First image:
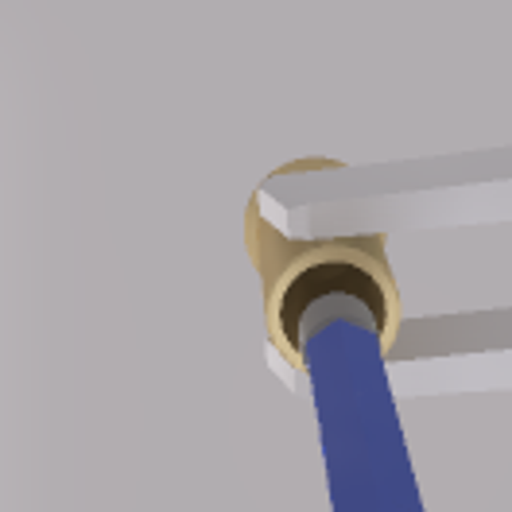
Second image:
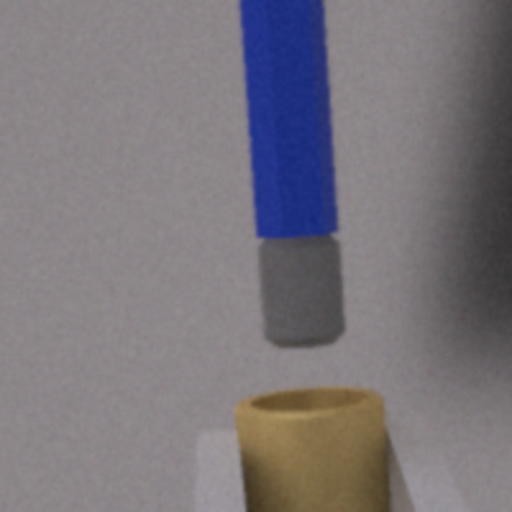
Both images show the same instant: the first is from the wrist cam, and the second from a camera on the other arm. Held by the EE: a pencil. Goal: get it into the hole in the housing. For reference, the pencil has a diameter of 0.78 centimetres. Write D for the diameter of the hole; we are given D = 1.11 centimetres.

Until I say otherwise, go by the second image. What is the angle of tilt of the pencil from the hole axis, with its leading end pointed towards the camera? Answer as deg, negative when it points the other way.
0
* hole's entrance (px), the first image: (333, 313)
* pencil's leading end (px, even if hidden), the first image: (336, 327)
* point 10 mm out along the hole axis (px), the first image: (339, 340)
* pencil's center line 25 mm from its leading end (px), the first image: (353, 403)
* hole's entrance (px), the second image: (308, 399)
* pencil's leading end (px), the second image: (305, 343)
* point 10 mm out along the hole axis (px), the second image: (301, 294)
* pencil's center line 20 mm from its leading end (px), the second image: (290, 129)
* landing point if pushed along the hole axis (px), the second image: (308, 399)
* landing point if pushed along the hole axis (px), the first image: (333, 313)
